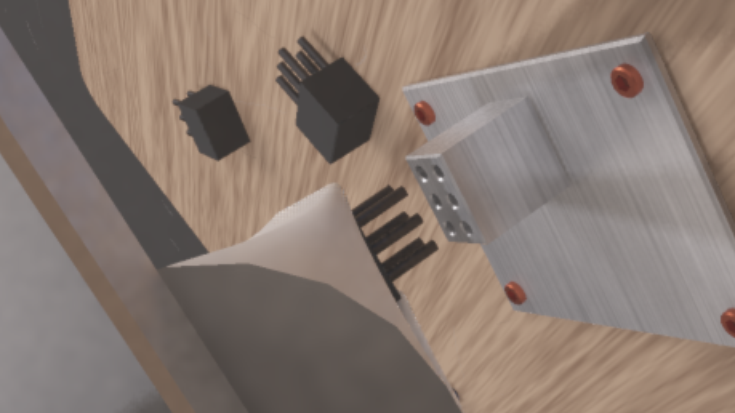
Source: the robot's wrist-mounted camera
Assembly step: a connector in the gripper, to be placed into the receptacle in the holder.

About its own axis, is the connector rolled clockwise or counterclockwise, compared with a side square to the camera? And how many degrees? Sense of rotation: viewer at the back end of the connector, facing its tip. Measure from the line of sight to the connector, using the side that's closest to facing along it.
16.4° clockwise

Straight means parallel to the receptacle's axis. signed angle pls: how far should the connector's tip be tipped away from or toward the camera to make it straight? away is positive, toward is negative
+6.5°

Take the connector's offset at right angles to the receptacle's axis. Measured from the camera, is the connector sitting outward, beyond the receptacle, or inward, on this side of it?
Outward

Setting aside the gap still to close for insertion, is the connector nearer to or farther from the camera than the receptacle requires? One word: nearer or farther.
farther
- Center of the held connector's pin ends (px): (413, 217)
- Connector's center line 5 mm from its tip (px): (388, 234)
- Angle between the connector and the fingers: 67.8°
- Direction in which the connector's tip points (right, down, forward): [0.81, -0.54, 0.23]
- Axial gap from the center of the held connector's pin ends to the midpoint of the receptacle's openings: 0.005 m
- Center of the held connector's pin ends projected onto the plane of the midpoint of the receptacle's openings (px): (435, 202)
